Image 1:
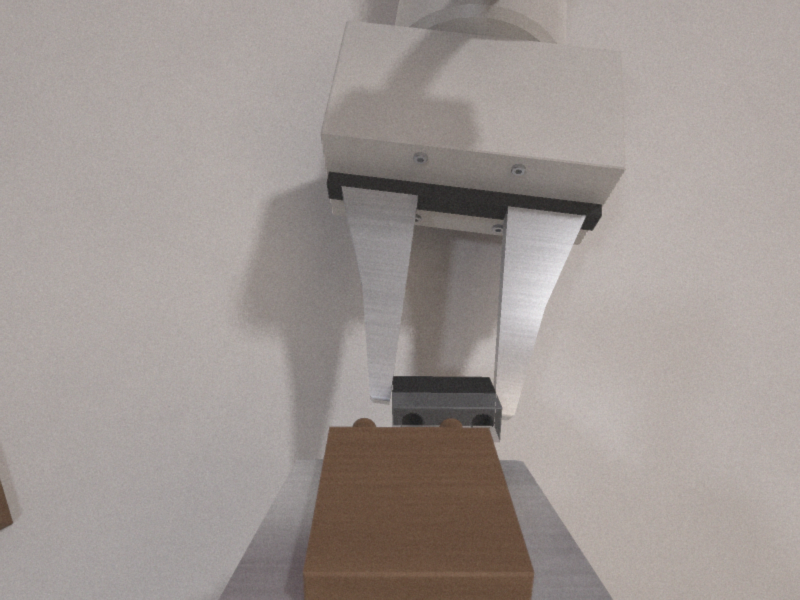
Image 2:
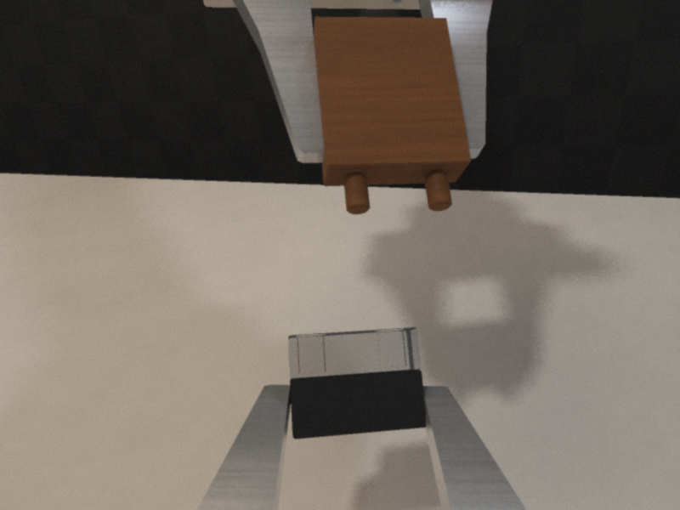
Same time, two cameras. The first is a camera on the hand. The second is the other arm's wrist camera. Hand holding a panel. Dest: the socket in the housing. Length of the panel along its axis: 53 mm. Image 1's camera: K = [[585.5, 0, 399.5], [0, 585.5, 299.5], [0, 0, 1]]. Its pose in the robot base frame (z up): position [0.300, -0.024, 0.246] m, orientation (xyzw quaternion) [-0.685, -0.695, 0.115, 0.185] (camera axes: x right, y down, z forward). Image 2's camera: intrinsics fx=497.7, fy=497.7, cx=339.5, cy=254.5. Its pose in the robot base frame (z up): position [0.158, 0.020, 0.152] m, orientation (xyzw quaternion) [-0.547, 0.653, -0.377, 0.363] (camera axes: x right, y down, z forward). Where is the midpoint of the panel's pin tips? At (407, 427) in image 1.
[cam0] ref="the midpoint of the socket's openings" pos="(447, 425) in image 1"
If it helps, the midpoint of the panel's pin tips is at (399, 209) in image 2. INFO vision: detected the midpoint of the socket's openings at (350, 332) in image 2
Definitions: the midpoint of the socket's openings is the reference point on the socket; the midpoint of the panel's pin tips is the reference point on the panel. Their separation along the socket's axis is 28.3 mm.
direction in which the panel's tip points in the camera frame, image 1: [-0.02, -0.32, 0.95]
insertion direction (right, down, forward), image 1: [-0.02, -0.26, 0.97]
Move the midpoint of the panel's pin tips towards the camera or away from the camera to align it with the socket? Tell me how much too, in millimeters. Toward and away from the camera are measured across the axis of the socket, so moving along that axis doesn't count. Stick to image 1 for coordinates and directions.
away, 15.5 mm
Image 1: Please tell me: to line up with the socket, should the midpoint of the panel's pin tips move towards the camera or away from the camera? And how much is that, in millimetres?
away, 15.5 mm
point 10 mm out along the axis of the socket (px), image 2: (347, 294)
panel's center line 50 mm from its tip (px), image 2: (378, 39)
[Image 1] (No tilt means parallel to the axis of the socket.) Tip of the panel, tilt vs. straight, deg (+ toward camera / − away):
3°
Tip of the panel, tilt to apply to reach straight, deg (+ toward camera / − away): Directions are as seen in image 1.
-3°
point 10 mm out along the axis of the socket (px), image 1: (450, 442)
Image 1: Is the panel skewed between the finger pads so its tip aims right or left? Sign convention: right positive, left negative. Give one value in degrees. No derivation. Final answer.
0
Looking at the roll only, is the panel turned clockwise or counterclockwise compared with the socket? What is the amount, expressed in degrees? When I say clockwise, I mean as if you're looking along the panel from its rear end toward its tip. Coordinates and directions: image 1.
0°
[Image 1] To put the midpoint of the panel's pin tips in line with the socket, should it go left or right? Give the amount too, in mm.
right, 10.4 mm
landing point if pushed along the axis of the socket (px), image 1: (404, 381)
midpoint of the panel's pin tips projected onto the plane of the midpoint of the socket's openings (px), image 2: (411, 324)
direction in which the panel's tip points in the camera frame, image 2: [0.08, 0.96, -0.28]
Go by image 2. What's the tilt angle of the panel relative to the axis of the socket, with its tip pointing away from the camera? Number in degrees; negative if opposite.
-3
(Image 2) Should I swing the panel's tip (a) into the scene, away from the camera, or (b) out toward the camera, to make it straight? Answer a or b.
a
